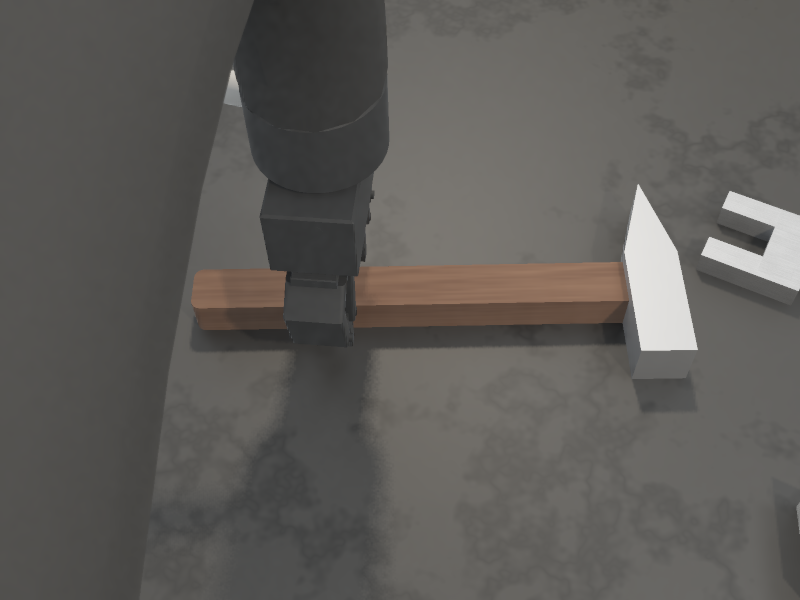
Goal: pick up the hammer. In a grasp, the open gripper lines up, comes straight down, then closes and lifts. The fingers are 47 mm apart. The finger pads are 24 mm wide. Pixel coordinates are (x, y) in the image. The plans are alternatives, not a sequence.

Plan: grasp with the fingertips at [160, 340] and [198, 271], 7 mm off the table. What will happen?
It slips out as the fingers close.

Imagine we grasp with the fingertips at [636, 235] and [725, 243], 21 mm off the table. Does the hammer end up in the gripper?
No.

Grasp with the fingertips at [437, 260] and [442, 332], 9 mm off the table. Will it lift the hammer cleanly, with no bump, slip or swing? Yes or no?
No
